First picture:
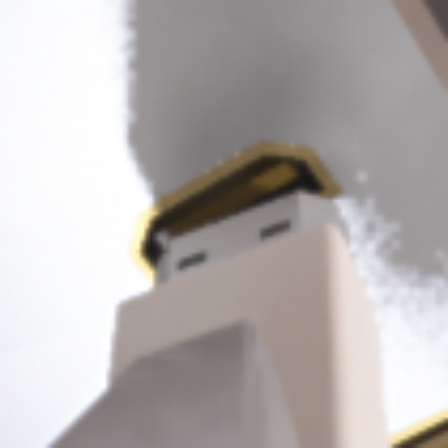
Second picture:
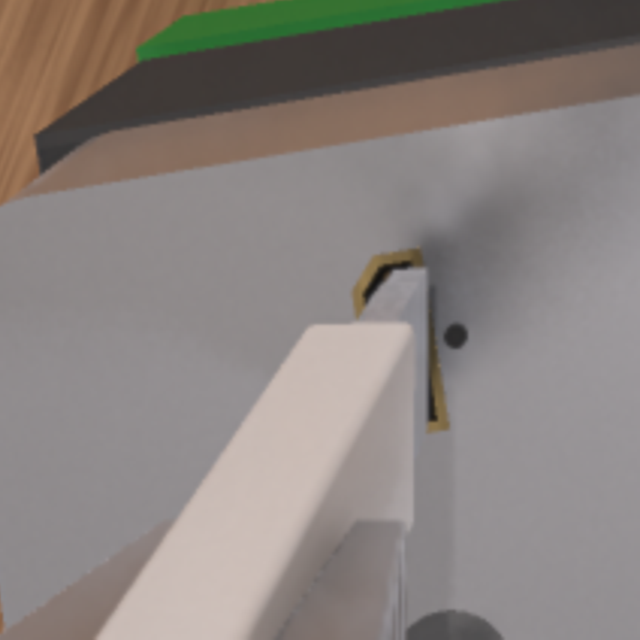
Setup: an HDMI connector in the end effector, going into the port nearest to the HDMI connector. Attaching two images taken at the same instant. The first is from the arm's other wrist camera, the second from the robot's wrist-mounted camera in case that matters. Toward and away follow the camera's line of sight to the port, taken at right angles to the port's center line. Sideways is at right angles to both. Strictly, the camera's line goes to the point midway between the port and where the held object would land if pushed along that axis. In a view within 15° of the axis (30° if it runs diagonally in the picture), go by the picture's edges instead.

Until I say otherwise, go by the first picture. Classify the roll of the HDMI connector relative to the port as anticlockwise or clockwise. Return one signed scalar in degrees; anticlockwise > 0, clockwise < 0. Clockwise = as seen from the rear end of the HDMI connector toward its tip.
-9.2
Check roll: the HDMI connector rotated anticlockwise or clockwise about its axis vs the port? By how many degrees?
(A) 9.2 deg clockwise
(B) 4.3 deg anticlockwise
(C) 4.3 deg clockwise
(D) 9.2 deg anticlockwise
A
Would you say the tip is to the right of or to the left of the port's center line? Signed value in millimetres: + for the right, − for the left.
1.8
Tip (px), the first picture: (247, 240)
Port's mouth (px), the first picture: (224, 211)
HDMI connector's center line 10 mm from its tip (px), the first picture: (246, 316)
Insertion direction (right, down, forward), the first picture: [-0.01, -0.61, 0.79]
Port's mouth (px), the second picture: (398, 344)
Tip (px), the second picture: (400, 350)
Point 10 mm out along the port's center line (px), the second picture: (350, 423)
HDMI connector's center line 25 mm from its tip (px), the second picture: (271, 587)
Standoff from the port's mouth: 3.0 mm
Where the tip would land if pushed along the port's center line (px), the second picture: (413, 329)
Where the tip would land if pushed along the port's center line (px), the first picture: (248, 220)
